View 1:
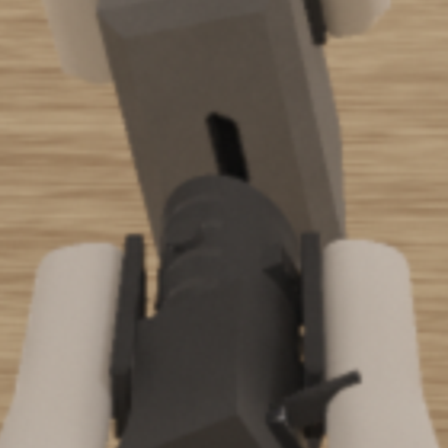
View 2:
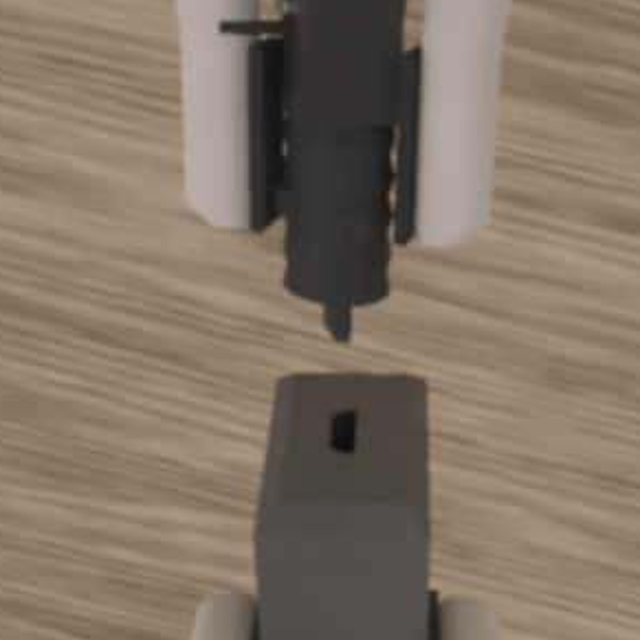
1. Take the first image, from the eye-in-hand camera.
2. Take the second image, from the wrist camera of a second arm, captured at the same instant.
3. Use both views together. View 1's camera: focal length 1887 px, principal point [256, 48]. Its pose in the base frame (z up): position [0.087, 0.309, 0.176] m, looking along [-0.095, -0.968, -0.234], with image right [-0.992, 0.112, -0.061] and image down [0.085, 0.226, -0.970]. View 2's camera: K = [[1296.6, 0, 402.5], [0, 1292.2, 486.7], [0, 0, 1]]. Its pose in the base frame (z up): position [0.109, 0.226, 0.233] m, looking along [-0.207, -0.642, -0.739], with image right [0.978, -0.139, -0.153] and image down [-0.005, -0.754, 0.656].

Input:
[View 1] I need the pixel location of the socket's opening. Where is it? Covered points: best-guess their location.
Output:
[229, 154]
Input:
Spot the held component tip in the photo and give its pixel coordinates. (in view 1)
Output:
[232, 210]
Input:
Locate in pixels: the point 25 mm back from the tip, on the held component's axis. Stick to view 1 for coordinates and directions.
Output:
[226, 397]
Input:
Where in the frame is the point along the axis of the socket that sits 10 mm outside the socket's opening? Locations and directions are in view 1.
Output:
[225, 197]
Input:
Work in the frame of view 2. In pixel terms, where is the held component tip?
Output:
[335, 332]
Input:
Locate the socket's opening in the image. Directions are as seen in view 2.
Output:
[343, 431]
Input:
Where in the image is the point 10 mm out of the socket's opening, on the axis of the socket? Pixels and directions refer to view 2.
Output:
[341, 351]
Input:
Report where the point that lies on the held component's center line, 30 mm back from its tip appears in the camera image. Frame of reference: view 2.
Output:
[340, 25]
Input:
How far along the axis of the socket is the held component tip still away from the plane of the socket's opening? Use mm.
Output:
12.0 mm
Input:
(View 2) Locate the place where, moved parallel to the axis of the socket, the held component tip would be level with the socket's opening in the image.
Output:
[337, 428]
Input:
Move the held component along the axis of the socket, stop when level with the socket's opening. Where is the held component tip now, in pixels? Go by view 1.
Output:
[237, 158]
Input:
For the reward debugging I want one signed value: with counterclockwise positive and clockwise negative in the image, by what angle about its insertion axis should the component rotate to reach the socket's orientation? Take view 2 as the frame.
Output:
-16°
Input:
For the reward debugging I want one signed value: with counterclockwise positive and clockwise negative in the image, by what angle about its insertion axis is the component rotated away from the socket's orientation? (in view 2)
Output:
16°
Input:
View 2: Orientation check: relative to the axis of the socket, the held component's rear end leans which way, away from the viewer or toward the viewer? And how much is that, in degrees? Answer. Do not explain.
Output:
Away, 11°
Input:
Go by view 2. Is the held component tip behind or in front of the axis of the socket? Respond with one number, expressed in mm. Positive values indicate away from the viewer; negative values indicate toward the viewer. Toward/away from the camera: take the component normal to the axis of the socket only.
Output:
0.6
